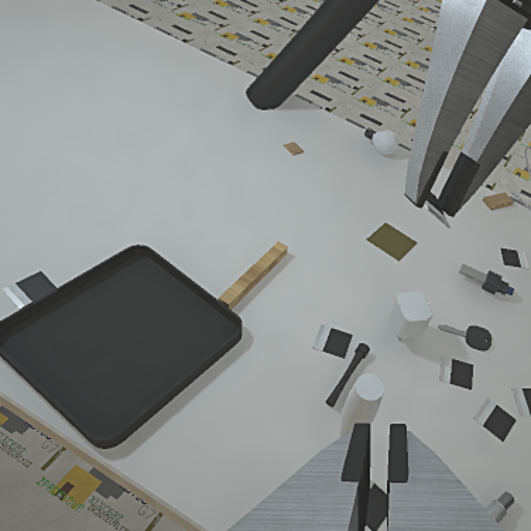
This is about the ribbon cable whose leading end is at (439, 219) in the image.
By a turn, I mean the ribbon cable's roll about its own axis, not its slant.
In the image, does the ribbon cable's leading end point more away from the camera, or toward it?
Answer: toward
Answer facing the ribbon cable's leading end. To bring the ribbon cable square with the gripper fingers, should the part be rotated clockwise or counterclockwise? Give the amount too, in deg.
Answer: counterclockwise, 21°
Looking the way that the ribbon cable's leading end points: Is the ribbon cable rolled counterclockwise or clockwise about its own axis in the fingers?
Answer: counterclockwise
